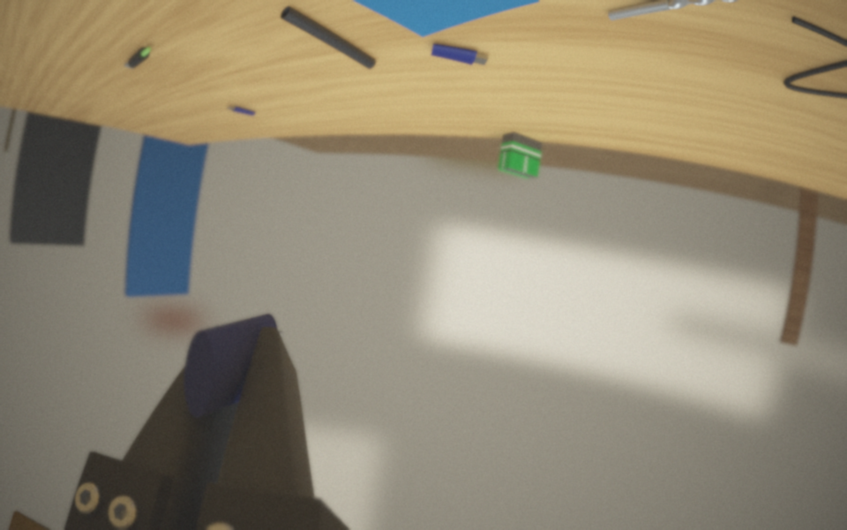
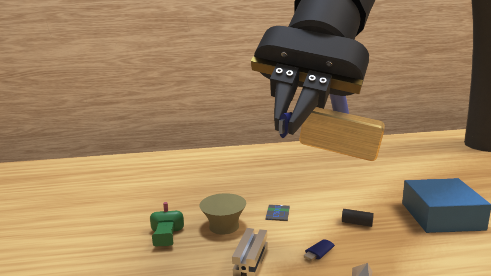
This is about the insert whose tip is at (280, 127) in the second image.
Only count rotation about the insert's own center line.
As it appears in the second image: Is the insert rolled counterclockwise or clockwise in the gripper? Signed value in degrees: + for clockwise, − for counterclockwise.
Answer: -11
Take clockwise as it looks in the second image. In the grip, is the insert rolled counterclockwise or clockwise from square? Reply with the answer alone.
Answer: Counterclockwise
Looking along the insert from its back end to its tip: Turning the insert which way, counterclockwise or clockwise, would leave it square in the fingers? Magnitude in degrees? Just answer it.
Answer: Counterclockwise, 11°
